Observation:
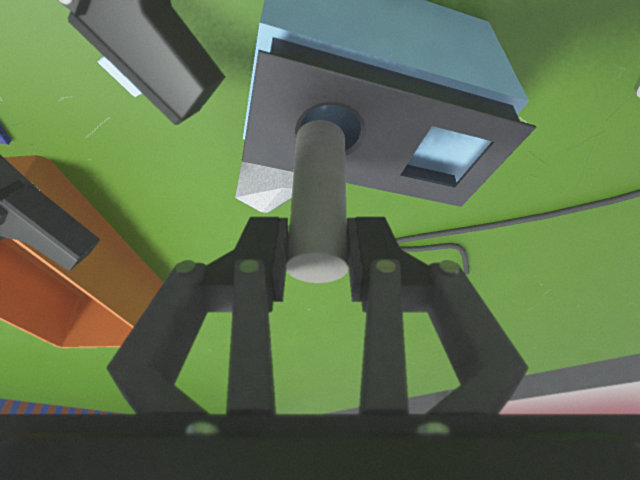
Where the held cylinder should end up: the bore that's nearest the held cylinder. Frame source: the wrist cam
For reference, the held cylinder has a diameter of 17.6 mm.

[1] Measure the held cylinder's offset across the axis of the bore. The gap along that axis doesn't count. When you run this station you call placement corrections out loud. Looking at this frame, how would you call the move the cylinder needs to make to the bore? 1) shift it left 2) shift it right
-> 2
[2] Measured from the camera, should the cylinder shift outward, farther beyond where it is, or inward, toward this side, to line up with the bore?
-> Inward
